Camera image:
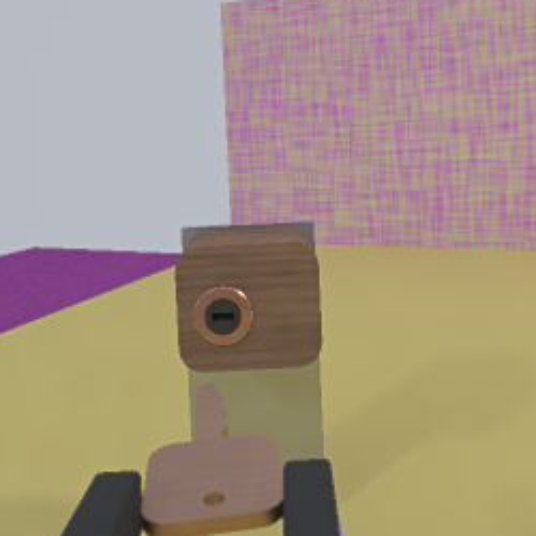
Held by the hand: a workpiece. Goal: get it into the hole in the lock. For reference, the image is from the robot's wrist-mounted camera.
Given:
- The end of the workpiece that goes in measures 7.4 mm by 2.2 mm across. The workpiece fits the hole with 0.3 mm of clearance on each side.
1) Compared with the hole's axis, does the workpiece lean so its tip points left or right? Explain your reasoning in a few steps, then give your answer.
Tip at x=210, y=386
50 mm back along its center line: x=214, y=506
If it were straight, that would be at x=191, y=491
The difference has a component of 25.4 px right
At about 5.36 px/mm, that's 25.4 / 5.36 = 4.7 mm
Its rear end leans asin(4.7 / 50) = 5° that way, so its tip points left
Answer: left
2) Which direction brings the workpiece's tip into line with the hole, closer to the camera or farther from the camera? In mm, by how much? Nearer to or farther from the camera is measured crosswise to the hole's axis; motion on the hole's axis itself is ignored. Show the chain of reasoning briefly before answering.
Tip at x=210, y=386, hole at x=223, y=316
Gap along the axis ≈ 66.4 mm
Pushed straight in, it lands at x=223, y=314
Its miss has a component of 2.2 px closer to the camera
Scale that way ≈ 2.78 px/mm
Offset = 2.2 / 2.78 = 0.8 mm
Answer: farther, 0.8 mm
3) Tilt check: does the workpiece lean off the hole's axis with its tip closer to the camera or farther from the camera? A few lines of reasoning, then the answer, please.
If it were straight, the workpiece would be seen about 22° from end-on
It's seen about 25° from end-on
Its rear end leans 25 - 22 = 3° farther from the camera, so its tip points closer to the camera
Answer: closer
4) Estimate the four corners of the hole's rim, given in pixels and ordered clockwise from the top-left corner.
x=211, y=313, x=234, y=312, x=234, y=320, x=211, y=321
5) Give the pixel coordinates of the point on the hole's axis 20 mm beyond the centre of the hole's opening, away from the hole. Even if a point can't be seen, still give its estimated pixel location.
x=219, y=334
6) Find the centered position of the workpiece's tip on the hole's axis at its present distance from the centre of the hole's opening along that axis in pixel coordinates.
x=209, y=389
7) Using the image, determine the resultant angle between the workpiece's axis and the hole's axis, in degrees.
6°
